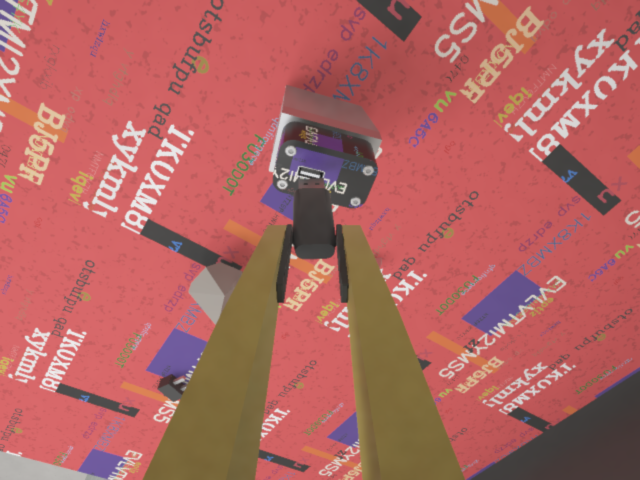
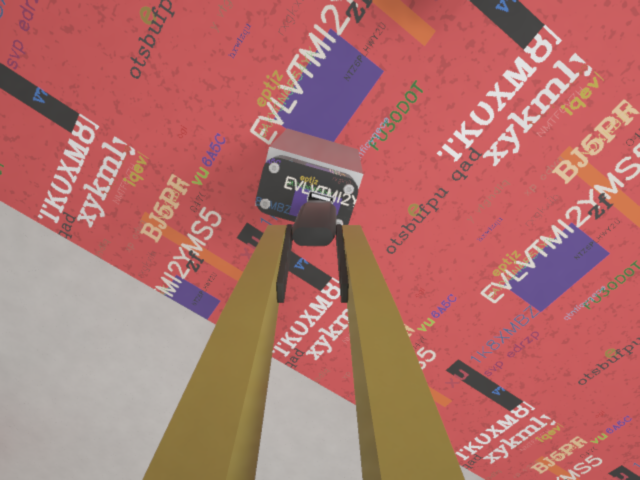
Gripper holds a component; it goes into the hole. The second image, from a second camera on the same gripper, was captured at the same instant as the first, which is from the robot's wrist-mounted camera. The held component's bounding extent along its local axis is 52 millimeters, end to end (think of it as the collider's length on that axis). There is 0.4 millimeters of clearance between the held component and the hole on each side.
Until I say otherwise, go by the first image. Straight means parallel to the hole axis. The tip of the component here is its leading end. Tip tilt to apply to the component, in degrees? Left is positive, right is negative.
-2°
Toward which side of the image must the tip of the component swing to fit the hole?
Right
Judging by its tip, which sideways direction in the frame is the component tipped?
Left
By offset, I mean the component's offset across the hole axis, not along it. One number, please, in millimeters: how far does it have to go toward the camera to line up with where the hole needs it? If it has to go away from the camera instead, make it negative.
-1.1 mm
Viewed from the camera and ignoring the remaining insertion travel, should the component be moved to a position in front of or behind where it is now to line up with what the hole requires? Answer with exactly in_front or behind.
behind
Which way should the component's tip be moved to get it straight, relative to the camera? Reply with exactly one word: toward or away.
toward
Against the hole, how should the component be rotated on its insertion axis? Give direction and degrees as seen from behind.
Clockwise 16°
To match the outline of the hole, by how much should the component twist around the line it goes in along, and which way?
Clockwise, 16°.
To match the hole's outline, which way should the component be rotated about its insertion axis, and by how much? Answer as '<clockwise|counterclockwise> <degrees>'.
clockwise 16
